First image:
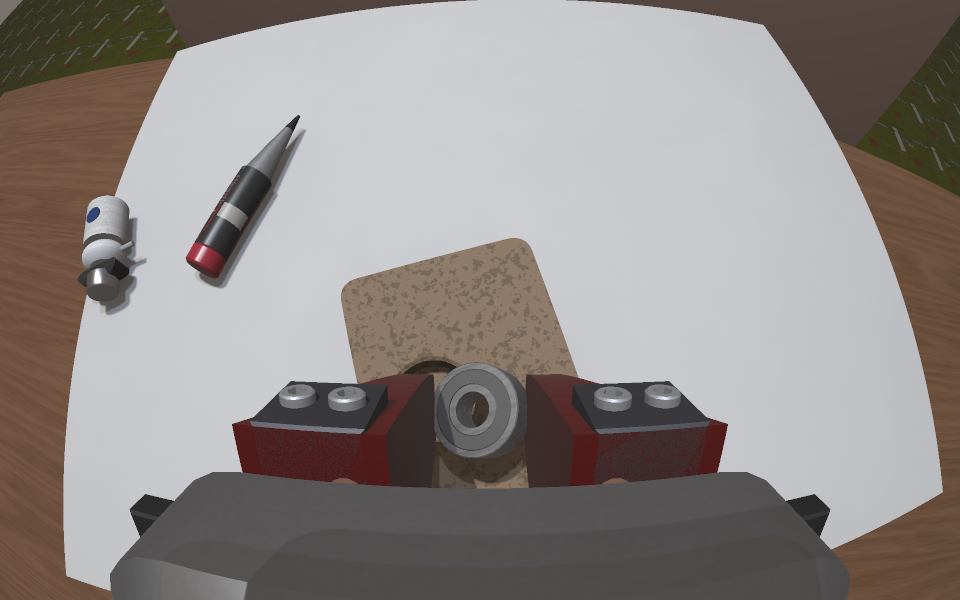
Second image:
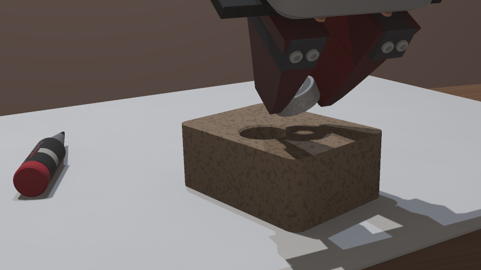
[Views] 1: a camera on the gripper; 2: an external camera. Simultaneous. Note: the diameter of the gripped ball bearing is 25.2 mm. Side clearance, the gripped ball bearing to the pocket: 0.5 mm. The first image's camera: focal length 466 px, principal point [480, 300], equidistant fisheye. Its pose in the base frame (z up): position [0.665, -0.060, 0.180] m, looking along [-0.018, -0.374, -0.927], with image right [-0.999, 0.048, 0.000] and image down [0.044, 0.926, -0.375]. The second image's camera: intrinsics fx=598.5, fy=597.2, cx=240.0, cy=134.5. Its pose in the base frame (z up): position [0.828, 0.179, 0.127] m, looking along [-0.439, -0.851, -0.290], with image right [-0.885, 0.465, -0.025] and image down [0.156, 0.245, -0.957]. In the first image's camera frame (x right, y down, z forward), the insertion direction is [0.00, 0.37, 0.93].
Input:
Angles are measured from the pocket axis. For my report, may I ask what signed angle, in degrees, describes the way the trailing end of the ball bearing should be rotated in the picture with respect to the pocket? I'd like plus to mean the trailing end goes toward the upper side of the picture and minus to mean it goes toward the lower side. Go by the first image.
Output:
+2°
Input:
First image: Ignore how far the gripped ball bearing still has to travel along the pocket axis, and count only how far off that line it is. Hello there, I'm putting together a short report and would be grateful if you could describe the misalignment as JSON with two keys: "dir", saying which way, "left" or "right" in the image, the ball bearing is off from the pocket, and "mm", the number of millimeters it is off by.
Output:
{"dir": "right", "mm": 16.5}
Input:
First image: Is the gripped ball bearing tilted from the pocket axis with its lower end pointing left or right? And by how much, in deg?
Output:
right, 25 degrees
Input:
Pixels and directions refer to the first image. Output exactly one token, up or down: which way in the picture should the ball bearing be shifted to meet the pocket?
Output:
up
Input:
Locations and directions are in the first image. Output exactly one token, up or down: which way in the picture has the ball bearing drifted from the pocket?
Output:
down
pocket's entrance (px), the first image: [433, 399]
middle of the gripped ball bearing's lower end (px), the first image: [487, 412]
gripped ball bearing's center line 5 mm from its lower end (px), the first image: [479, 411]
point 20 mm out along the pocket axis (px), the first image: [425, 387]
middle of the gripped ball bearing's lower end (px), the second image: [297, 102]
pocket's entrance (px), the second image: [264, 131]
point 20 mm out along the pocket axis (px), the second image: [263, 94]
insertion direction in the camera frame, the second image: [0.03, 0.96, 0.29]
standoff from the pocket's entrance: 0.0150 m
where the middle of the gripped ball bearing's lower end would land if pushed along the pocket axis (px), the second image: [297, 130]
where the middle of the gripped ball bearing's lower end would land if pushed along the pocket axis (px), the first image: [486, 419]
